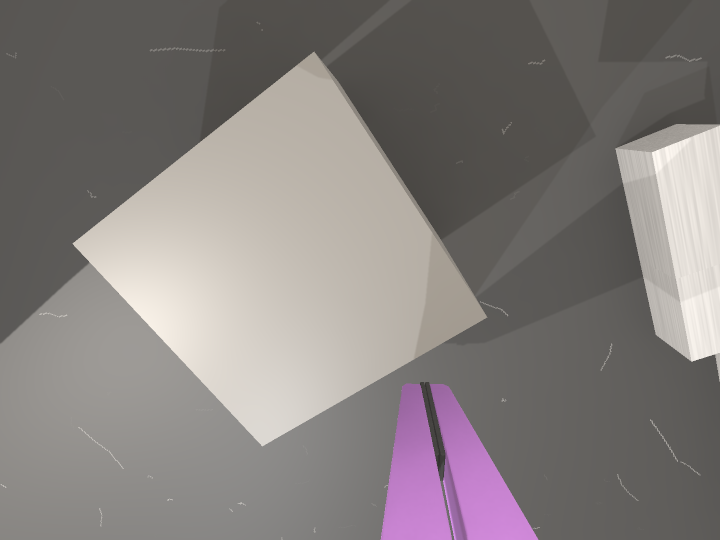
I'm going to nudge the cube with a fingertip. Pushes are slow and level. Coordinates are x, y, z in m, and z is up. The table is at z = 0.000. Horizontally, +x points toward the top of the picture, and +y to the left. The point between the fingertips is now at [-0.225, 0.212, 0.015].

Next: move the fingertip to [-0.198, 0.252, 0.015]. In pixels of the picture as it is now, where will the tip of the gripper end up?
[231, 281]

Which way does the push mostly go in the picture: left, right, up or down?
left

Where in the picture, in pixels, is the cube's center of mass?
[305, 241]

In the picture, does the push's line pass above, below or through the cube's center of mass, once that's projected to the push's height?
Below it

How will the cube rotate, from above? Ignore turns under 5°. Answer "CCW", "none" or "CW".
CW
